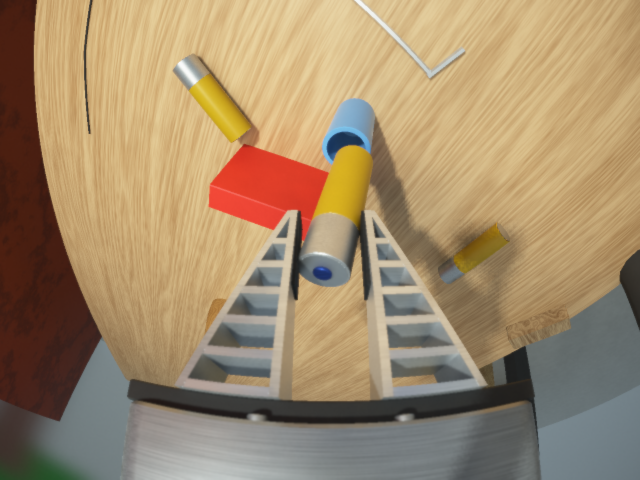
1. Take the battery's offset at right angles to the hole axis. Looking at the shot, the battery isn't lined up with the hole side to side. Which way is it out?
Right

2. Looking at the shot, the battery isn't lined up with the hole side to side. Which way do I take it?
Left

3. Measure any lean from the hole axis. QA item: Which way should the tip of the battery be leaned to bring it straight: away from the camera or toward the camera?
The tip should be leaned 5° away from the camera.

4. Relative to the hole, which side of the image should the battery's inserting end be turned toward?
Left
